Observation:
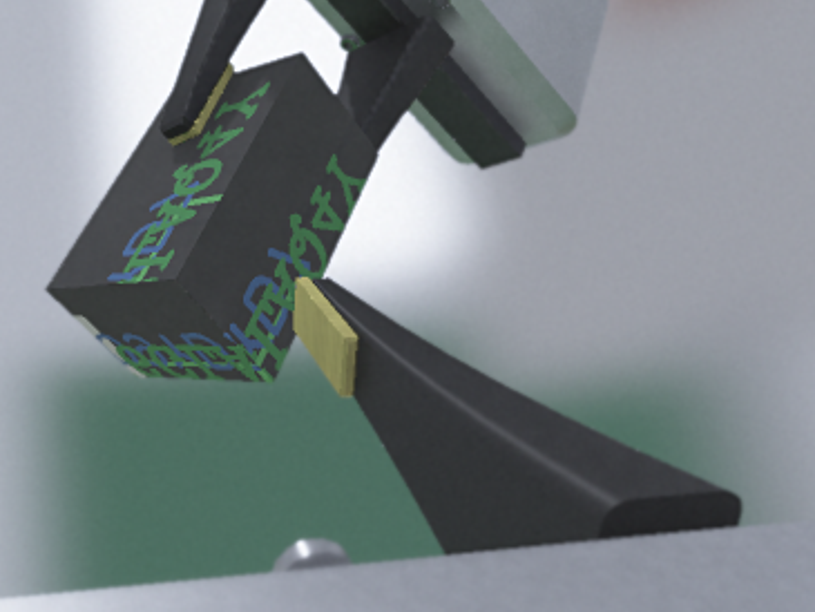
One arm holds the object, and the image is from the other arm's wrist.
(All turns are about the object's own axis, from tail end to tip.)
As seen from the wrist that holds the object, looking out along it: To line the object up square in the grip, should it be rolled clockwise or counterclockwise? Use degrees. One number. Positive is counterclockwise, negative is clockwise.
-7.7
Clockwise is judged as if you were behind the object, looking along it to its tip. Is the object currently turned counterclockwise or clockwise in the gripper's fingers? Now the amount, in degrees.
7.7° counterclockwise
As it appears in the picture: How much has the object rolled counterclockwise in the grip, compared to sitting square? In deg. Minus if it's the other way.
-7.7
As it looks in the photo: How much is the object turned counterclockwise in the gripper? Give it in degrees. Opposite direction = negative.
-7.7
